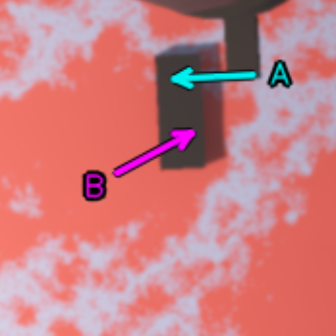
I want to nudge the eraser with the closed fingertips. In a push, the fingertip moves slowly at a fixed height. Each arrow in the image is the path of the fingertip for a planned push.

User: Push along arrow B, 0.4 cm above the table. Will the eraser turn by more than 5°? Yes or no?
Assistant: Yes
